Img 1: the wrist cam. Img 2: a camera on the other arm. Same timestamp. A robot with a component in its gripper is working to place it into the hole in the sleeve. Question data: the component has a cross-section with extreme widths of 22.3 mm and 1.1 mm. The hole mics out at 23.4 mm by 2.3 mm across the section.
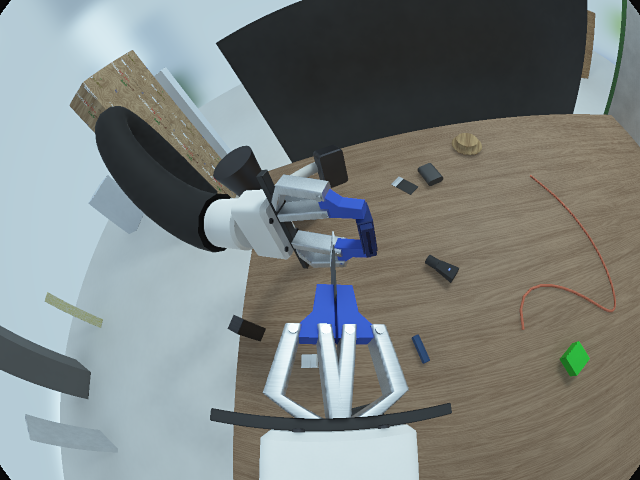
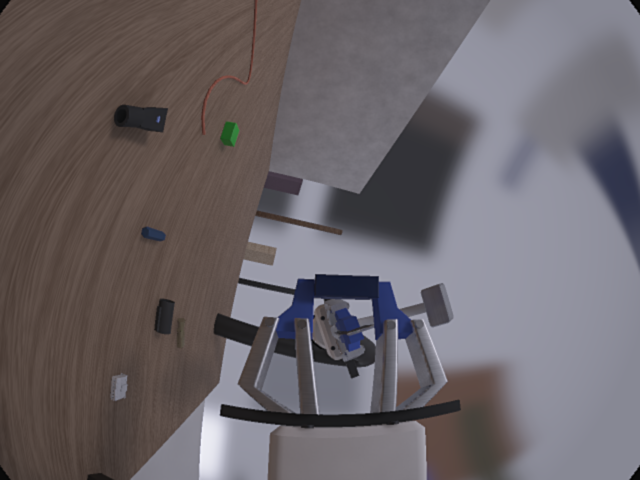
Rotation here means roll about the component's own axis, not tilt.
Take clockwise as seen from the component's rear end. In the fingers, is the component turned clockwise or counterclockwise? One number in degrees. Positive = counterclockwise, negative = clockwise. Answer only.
3.0
